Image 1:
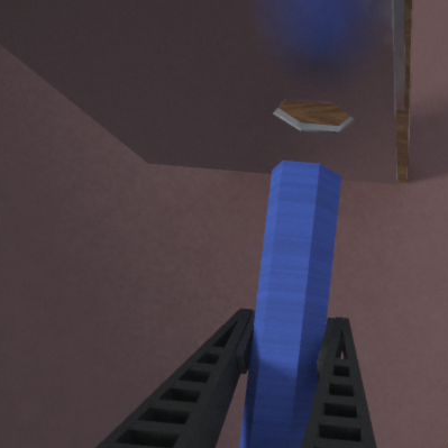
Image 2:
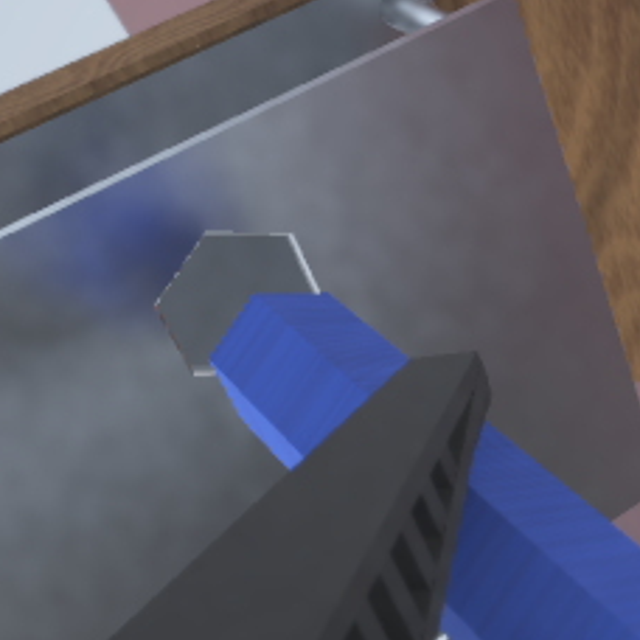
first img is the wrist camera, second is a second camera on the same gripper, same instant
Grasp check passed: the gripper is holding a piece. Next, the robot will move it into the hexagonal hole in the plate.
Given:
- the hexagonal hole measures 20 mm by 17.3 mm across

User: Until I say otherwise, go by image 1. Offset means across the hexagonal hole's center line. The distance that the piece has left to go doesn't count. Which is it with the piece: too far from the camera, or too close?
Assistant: Too close to the camera, 1.0 mm.
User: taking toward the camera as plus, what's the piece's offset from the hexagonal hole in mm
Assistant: +1.0 mm
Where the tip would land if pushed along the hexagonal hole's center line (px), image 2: (235, 309)
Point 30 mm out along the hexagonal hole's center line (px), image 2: (348, 403)
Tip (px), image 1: (306, 173)
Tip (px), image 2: (284, 355)
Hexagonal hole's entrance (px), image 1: (314, 116)
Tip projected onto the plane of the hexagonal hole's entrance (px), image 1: (313, 115)
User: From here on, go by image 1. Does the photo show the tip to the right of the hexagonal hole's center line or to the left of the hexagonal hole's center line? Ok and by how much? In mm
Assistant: 0.2 mm left
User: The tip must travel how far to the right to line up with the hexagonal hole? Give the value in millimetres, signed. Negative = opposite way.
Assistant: 0.2
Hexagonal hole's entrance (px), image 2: (242, 304)
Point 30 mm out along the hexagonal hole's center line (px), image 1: (300, 234)
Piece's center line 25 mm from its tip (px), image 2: (382, 446)
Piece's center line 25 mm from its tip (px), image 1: (295, 273)
